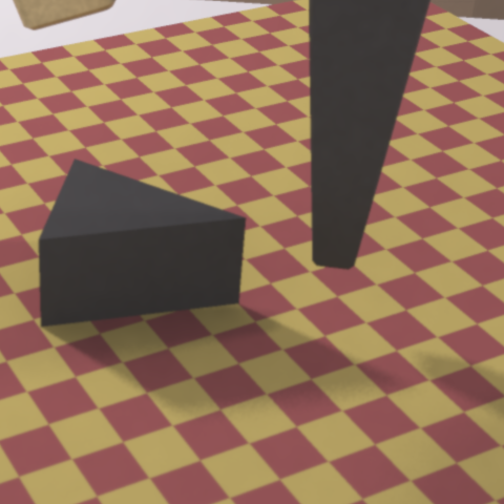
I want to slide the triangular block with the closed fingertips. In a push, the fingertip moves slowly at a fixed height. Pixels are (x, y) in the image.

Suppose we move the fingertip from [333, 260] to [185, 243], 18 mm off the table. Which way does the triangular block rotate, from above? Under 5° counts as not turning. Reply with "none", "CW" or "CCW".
none
